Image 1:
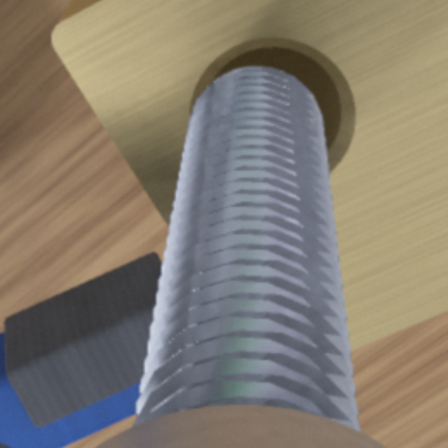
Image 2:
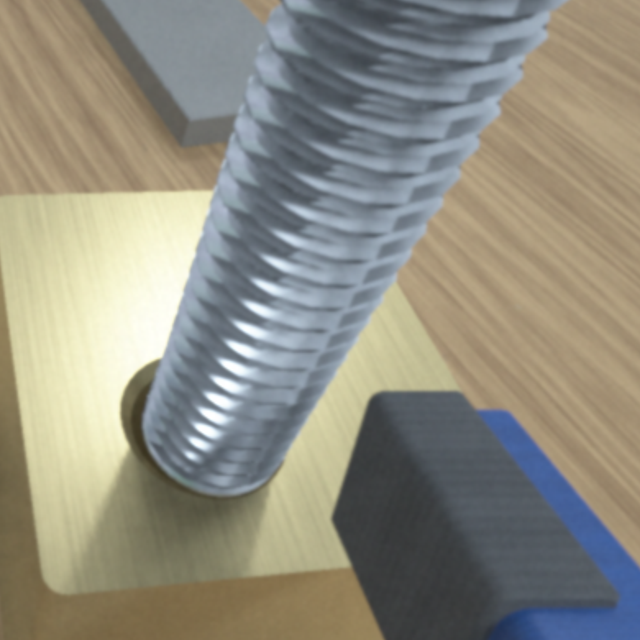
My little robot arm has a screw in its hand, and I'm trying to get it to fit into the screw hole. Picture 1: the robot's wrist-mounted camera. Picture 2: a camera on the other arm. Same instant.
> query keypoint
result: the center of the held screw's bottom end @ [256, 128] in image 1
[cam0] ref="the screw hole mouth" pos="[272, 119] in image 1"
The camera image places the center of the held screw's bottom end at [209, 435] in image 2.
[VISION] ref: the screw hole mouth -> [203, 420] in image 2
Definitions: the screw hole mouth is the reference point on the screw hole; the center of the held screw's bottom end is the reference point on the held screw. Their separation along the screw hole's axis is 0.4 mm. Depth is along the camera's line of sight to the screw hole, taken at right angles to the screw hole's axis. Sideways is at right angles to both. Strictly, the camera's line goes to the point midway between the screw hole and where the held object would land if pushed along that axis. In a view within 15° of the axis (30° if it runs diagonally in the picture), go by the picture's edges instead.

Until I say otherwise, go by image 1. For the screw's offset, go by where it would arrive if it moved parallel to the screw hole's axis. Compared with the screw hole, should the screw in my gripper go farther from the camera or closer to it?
It should go closer to the camera.
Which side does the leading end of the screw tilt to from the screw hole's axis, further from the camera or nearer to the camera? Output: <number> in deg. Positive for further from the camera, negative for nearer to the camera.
1
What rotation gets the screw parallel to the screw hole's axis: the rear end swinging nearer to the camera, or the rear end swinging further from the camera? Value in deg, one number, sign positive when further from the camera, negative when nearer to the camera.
1
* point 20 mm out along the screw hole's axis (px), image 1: [272, 177]
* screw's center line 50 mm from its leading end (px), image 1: [251, 298]
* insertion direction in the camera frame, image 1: [0.00, -0.53, 0.85]
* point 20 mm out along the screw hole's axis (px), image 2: [244, 334]
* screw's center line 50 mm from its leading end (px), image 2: [341, 145]
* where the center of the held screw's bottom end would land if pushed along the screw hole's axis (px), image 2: [209, 436]
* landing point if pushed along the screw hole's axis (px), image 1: [256, 127]
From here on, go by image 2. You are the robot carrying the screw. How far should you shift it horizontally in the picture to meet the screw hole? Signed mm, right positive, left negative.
-2 mm
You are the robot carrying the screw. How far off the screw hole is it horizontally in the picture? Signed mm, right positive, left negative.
+2 mm
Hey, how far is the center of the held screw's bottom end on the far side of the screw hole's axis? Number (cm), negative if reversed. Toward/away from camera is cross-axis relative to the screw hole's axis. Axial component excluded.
-0.2
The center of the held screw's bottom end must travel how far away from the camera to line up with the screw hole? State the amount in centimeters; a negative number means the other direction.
0.2
